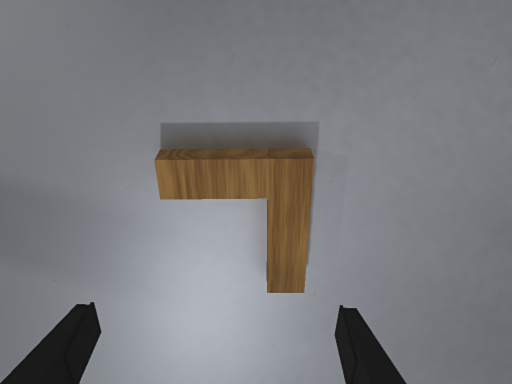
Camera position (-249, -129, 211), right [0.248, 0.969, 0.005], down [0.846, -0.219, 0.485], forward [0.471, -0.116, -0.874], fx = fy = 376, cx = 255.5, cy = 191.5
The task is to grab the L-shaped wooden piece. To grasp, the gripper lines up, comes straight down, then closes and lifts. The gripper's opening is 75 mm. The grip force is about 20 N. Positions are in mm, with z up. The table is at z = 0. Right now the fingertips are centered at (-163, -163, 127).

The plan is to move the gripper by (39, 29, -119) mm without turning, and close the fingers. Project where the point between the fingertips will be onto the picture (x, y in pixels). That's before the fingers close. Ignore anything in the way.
(295, 205)

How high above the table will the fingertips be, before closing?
7 mm

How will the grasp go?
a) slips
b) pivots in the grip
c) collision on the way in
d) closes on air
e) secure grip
e

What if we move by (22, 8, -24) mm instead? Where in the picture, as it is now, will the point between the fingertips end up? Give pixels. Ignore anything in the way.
(257, 306)

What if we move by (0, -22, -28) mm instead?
(168, 272)
